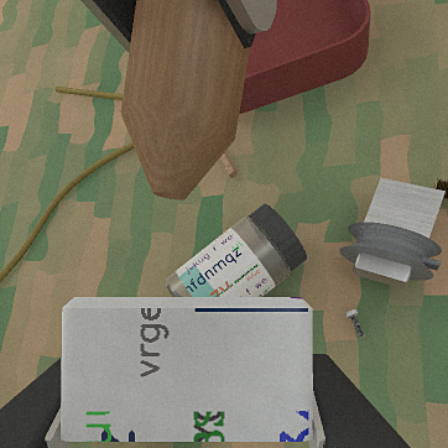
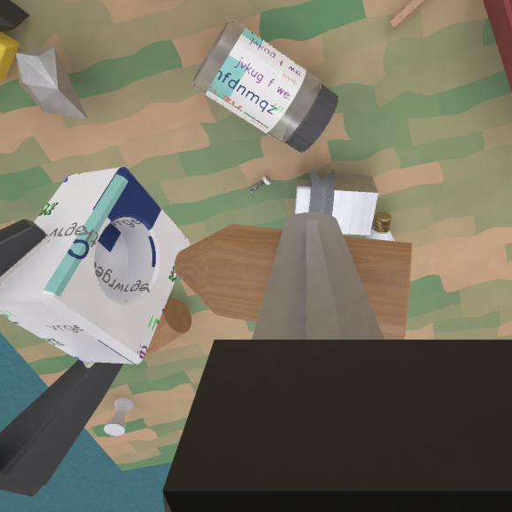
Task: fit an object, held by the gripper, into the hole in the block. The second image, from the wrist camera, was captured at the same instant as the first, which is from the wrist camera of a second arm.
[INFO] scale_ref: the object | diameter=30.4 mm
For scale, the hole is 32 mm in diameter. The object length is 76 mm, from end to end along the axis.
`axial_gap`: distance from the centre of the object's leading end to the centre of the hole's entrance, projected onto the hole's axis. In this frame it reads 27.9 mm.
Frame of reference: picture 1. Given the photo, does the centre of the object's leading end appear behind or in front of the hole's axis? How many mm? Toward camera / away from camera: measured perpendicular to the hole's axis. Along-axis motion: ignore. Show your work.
Picture 1: tip at (169, 196), hole at (184, 300)
Picture 2: tip at (181, 262), hole at (130, 258)
Let g be the gap along the axis, d the offset away from picture 1's camera, and s the offset to the right in picture 1
s ≈ -4.3 mm
In picture 1 it looks 28.0 mm out along the axis: 1.0 g - 0.02 d = 28.0
In picture 2 it looks 2.4 mm across the axis (down is positive): -0.88 d + 0.47 s = 2.4
Solving: g = 27.9 mm, d = -5.0 mm
=> in front, 5.0 mm
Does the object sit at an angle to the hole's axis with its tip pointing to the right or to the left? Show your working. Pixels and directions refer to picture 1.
Tip at (169, 196)
50 mm back along its center line: (197, 5)
If it were straight, that would be at (169, 14)
The difference has a component of 27.5 px to the right
At about 3.78 px/mm, that's 27.5 / 3.78 = 7.3 mm
Its rear end leans asin(7.3 / 50) = 8° that way, so its tip points to the left
=> left
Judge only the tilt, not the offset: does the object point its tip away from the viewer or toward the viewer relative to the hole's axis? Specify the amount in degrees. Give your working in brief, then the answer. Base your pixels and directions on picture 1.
Tip at (169, 196)
50 mm back along its center line: (197, 5)
If it were straight, that would be at (169, 14)
The difference has a component of 15.6 px toward the viewer
At about 2.78 px/mm, that's 15.6 / 2.78 = 5.6 mm
Its rear end leans asin(5.6 / 50) = 6° that way, so its tip points away from the viewer
=> away, 6 deg
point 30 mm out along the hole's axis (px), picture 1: (184, 194)
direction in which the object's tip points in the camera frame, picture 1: [-0.16, 0.99, 0.06]
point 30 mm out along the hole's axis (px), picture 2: (197, 254)
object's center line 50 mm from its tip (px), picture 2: (321, 282)
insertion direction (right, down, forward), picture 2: [-0.94, 0.10, 0.33]
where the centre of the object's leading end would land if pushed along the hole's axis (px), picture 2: (118, 265)
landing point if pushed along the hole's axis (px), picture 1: (168, 299)
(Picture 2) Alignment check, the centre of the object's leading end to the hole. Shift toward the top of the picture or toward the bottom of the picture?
up
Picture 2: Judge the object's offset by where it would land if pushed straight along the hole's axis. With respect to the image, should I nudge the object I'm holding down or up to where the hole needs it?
up
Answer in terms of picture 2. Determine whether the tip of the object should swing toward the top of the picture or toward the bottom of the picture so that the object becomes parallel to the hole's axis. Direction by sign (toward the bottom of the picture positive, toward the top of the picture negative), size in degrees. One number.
10
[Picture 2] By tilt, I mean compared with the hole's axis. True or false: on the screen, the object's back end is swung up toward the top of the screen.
False
